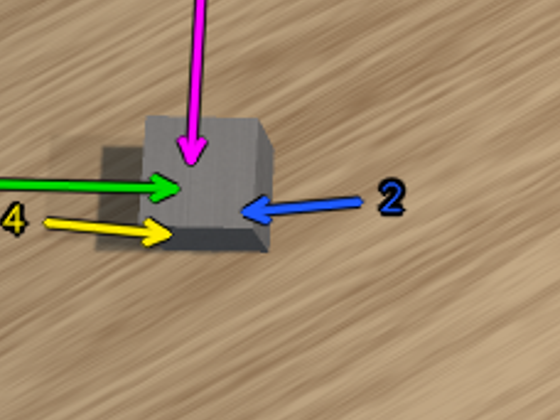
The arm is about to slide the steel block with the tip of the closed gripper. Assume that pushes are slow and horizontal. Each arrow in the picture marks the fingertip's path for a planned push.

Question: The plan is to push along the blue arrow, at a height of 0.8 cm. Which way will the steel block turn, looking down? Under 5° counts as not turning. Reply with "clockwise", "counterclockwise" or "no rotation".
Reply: clockwise
